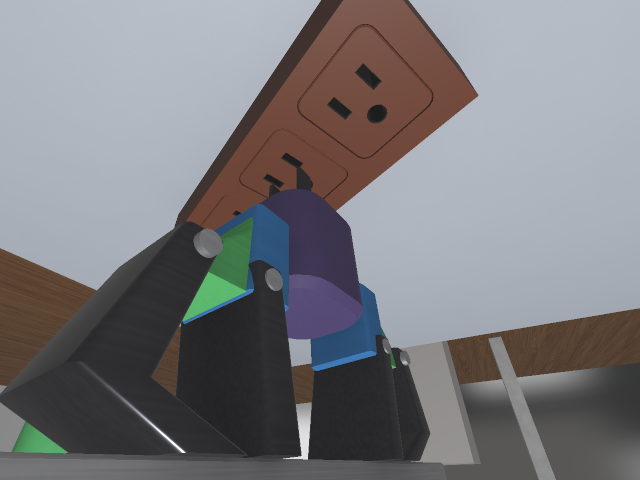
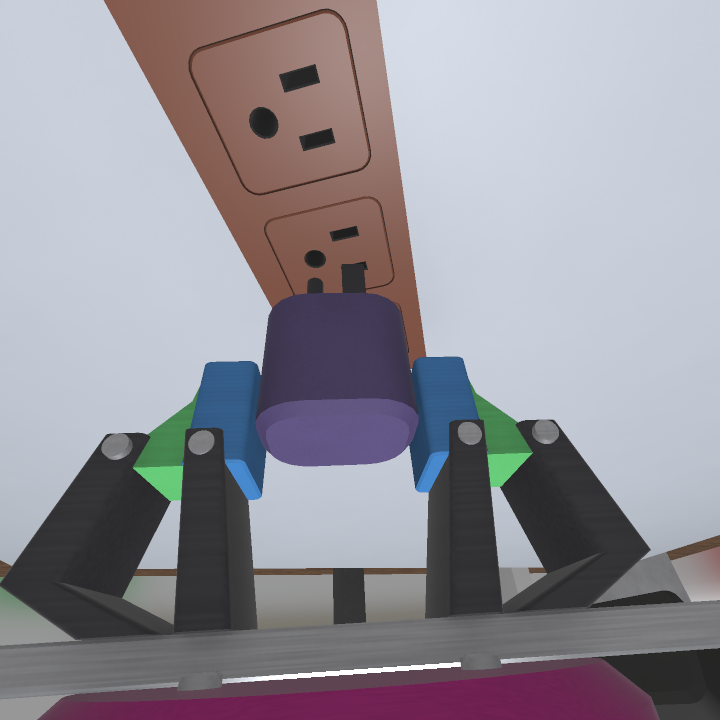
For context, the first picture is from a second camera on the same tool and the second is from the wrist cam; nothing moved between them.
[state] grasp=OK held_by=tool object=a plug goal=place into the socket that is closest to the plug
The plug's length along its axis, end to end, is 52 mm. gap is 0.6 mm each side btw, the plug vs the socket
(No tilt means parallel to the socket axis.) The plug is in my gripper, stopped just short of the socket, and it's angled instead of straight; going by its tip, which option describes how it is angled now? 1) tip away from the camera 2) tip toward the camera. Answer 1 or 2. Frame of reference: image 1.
1
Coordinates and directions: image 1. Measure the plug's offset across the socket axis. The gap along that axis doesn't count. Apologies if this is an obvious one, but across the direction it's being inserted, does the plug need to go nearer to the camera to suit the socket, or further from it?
further
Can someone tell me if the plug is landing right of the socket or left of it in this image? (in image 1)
It's landing right of it.
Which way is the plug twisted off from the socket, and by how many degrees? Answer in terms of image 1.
Clockwise, 14°
